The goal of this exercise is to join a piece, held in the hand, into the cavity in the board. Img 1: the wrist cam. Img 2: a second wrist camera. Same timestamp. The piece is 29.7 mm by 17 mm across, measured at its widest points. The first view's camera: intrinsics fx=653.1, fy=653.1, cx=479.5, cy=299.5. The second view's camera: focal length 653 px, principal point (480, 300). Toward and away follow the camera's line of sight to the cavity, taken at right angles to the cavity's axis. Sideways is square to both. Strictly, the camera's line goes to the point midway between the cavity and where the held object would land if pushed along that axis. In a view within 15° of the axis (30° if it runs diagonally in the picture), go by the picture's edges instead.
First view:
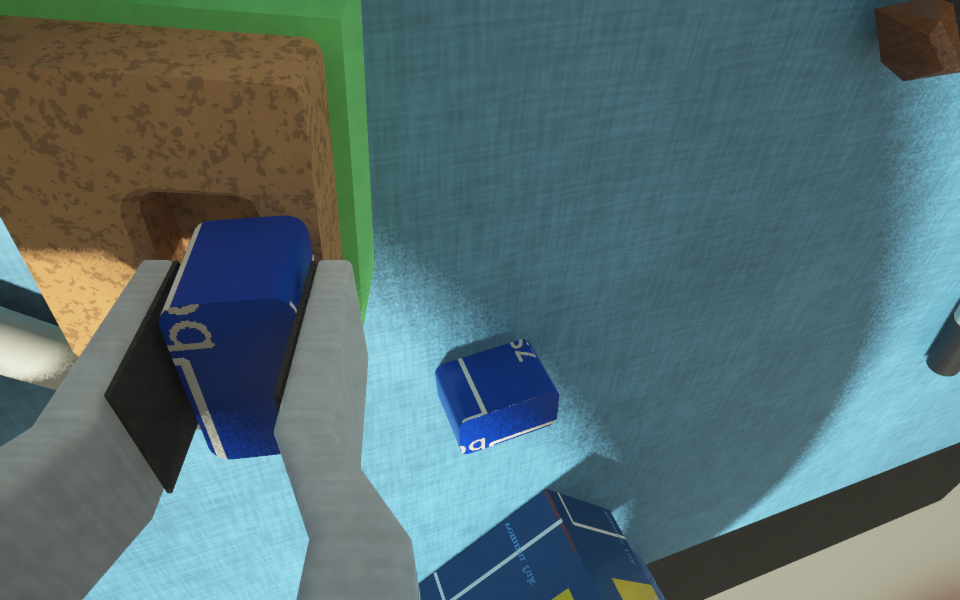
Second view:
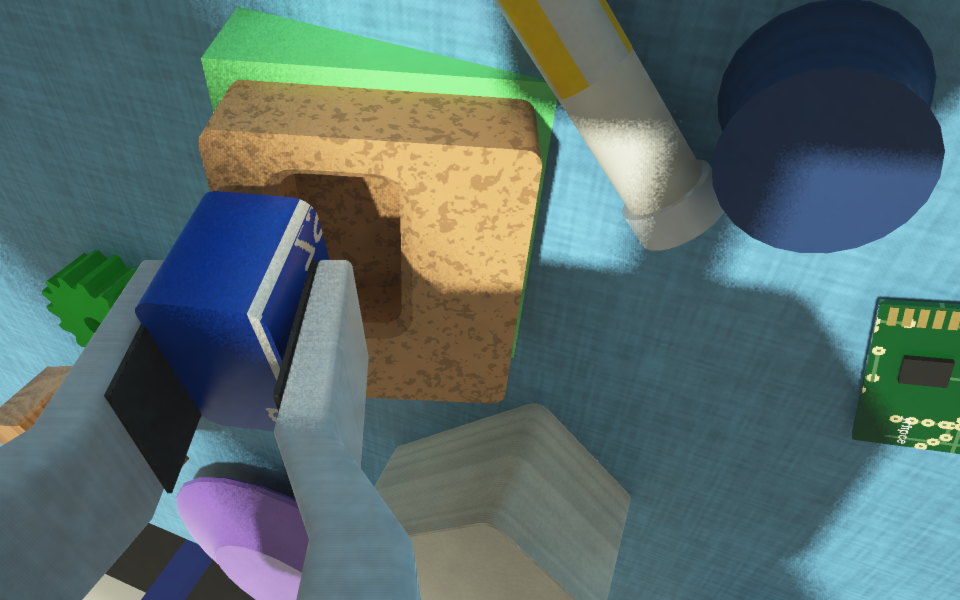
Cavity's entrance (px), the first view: (212, 278)
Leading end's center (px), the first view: (267, 297)
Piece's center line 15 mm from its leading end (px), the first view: (255, 359)
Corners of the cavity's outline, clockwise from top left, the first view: (128, 198), (252, 205), (281, 344), (179, 339)
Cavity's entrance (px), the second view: (343, 264)
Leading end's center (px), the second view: (280, 267)
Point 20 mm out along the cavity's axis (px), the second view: (321, 358)
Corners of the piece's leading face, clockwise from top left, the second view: (195, 189), (313, 199), (348, 330), (253, 320)
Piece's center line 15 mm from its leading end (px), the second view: (245, 344)
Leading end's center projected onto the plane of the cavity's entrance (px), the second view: (283, 256)
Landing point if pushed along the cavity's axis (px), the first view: (271, 286)

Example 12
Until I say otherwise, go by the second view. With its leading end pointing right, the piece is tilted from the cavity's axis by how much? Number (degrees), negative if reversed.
+5

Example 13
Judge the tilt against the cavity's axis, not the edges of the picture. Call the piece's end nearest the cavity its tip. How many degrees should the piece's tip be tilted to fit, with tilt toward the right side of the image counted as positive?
-5°

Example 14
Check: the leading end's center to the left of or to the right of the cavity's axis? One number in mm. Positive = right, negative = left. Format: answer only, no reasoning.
-9

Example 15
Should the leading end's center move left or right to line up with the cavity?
Right

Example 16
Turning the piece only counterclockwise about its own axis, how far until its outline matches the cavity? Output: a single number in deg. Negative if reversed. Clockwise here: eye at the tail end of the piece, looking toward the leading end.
-4

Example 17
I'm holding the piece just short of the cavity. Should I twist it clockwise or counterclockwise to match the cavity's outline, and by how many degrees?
Clockwise, 4 degrees.

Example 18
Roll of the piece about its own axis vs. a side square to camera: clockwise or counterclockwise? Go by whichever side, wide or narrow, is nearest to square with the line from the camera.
Counterclockwise

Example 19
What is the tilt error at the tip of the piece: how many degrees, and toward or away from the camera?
8° toward the camera

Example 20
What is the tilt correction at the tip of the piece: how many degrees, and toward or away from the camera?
8° away from the camera
